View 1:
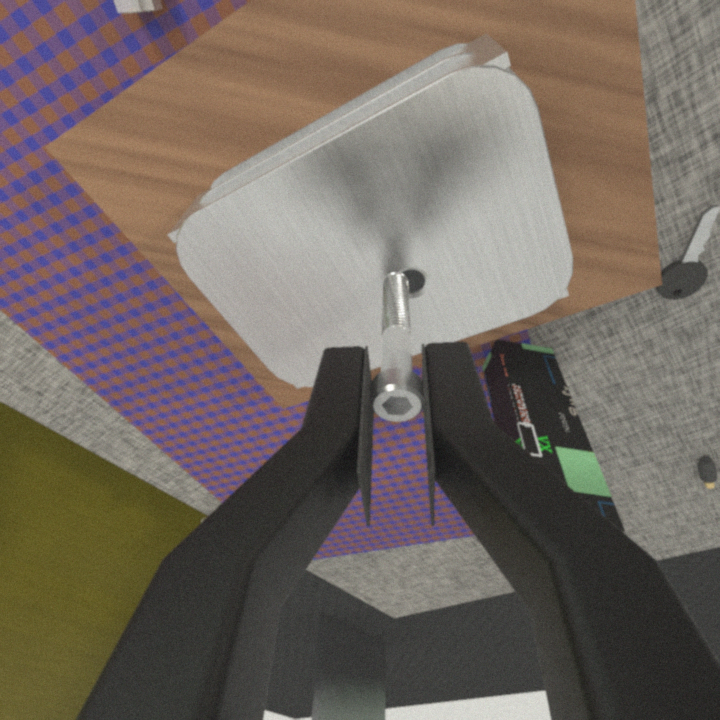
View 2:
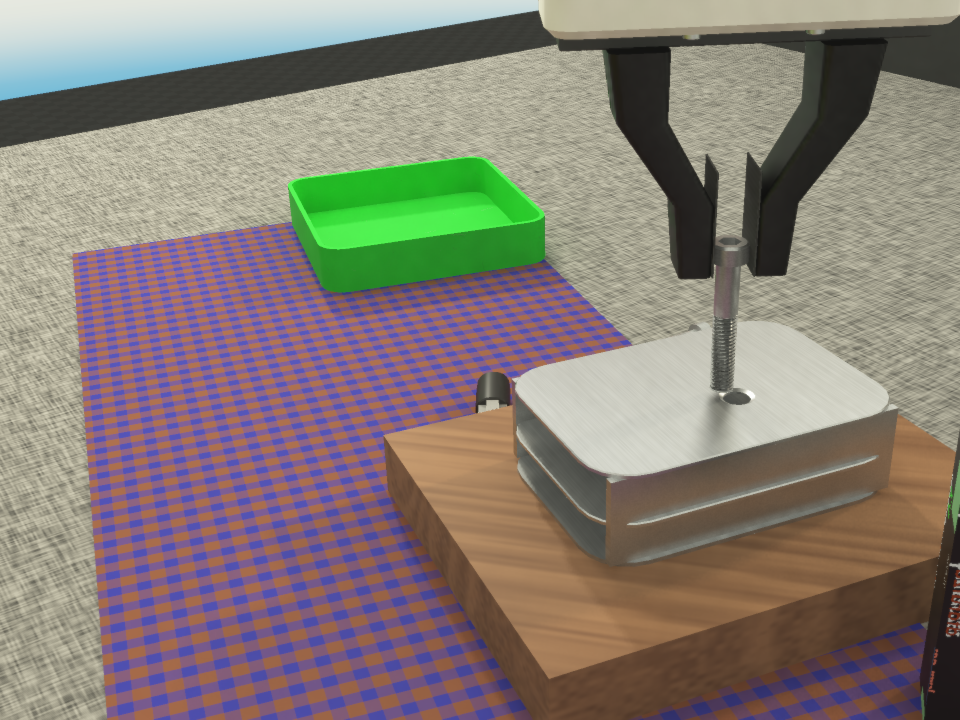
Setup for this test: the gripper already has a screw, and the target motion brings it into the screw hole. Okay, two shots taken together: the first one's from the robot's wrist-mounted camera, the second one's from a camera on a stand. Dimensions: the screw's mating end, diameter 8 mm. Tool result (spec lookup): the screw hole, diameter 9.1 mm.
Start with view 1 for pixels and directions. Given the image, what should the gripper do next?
Move the screw 4.9 mm to the right and 1.9 mm further from the camera. Then guide it straight in.
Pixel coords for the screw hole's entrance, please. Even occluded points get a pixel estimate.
[411, 283]
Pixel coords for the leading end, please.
[395, 282]
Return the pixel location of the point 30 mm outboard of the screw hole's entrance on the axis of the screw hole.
[414, 344]
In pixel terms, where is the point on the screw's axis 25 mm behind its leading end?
[396, 333]
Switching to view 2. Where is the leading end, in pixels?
[721, 387]
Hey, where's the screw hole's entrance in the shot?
[736, 396]
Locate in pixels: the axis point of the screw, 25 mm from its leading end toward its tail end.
[725, 318]
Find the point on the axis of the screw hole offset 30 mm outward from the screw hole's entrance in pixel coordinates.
[742, 312]
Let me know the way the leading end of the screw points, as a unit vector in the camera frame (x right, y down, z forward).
[0.04, 0.89, 0.45]
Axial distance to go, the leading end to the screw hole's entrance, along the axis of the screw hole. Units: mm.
2.2 mm
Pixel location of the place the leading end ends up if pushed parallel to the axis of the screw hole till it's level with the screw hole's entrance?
[720, 393]
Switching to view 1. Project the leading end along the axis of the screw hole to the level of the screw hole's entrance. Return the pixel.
[395, 278]
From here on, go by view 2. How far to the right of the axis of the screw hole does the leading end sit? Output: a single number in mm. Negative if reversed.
-5.2
